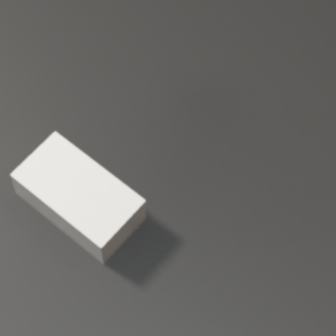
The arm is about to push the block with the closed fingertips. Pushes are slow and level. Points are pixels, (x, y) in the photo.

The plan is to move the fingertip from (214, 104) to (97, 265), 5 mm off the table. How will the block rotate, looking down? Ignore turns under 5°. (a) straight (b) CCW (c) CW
c
